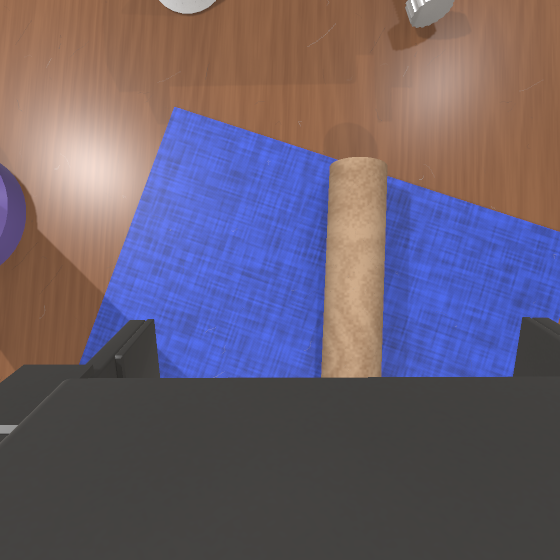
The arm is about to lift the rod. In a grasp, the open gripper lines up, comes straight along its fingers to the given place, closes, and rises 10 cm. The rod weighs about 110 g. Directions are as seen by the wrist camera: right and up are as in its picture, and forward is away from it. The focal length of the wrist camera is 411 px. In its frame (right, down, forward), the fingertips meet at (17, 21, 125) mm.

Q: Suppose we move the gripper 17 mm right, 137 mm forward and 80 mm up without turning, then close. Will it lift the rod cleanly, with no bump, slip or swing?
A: Yes

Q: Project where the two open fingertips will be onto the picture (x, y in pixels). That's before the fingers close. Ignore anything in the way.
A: (248, 188) and (419, 186)

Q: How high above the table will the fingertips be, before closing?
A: 19 mm
